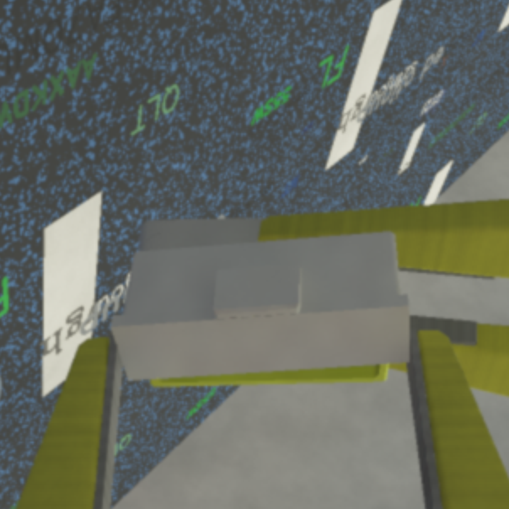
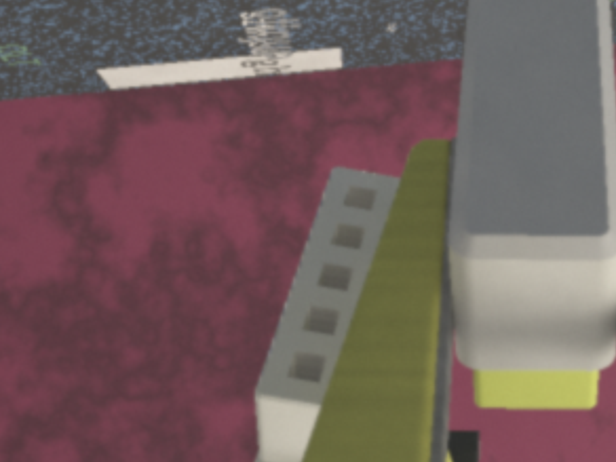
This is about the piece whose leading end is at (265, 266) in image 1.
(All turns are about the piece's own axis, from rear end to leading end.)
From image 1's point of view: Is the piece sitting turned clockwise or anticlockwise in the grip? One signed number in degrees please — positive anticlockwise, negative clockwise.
6
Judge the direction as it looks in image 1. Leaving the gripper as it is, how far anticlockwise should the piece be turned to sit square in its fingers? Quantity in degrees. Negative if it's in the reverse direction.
-6
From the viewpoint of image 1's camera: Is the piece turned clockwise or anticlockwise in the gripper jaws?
Anticlockwise
